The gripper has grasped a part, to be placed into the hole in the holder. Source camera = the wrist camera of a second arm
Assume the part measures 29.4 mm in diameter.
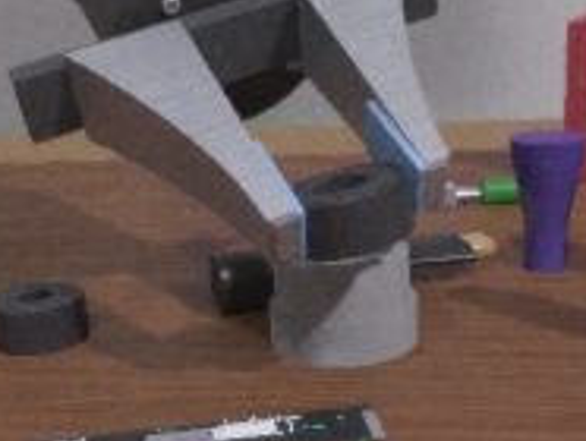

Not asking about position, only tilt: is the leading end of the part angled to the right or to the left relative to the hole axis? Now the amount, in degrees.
right, 10.6°

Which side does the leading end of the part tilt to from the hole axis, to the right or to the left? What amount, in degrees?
right, 10.6°

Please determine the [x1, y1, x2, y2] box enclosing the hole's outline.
[286, 234, 393, 263]

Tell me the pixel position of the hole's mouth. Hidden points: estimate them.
[339, 248]

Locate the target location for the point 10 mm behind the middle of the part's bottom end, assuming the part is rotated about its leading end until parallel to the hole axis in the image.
[355, 196]

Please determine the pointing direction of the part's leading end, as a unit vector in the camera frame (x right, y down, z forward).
[0.24, 0.88, 0.41]

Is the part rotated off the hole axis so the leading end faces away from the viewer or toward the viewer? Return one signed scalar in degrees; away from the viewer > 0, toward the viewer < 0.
3.9

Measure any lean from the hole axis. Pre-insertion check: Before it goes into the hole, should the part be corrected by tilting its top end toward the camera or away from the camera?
Its top end should be tilted 3.9° away from the camera.

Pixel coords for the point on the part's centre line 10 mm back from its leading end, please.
[347, 198]

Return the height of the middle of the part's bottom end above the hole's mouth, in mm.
12.6 mm

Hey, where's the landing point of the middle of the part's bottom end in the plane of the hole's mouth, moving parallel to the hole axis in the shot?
[359, 285]

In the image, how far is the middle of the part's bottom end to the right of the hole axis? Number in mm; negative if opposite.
4.7

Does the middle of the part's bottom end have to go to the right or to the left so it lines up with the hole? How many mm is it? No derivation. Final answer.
left, 4.7 mm

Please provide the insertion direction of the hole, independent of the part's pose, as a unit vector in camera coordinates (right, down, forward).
[0.06, 0.93, 0.36]

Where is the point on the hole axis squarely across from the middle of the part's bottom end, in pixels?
[337, 204]

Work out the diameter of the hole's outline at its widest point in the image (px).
107 px

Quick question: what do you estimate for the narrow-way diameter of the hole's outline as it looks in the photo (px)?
29 px

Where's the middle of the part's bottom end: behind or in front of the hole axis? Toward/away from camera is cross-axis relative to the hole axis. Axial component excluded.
in front

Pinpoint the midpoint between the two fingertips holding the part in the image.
[362, 214]

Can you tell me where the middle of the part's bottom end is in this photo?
[357, 236]
